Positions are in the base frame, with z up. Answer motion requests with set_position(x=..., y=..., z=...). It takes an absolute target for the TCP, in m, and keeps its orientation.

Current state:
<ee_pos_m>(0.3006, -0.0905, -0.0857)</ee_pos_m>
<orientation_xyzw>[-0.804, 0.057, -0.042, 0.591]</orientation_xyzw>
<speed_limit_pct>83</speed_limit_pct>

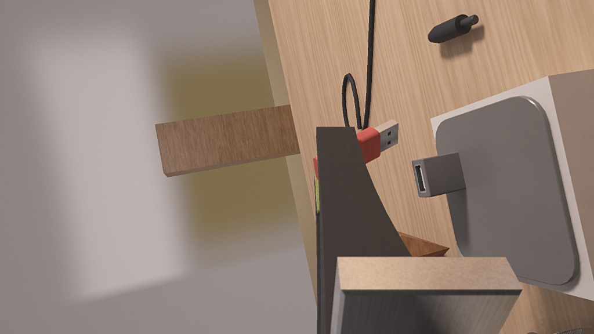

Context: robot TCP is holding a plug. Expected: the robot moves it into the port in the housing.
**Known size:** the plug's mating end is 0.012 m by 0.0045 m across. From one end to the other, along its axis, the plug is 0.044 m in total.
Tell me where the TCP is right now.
(0.3006, -0.0905, -0.0857)
